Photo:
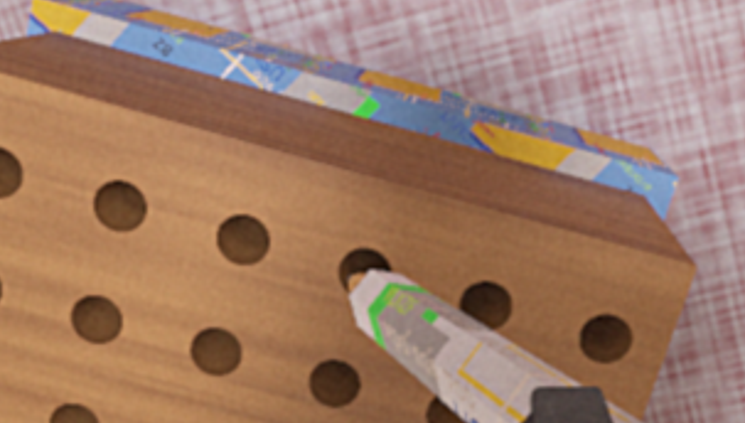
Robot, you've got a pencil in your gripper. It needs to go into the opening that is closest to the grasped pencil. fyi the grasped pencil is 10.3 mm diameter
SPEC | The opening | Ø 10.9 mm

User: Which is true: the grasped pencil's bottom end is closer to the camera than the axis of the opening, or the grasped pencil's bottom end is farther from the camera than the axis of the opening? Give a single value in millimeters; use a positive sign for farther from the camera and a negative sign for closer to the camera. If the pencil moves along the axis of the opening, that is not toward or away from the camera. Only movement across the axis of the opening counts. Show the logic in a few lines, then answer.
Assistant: Leading end at (350, 278), opening at (365, 273)
Gap along the axis ≈ 15.0 mm
Pushed straight in, it lands at (361, 248)
Its miss has a component of 22.6 px closer to the camera
Scale that way ≈ 4.75 px/mm
Offset = 22.6 / 4.75 = 4.8 mm
Final answer: -4.8
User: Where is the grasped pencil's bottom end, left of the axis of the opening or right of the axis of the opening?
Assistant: left
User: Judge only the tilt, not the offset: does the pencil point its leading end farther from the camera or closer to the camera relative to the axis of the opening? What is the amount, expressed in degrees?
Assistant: 17° farther
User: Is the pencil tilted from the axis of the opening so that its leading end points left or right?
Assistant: left
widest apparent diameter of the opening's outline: 55 px
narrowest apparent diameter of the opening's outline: 51 px
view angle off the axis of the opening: 24°
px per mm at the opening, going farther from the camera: 4.7
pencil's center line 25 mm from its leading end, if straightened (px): (325, 346)
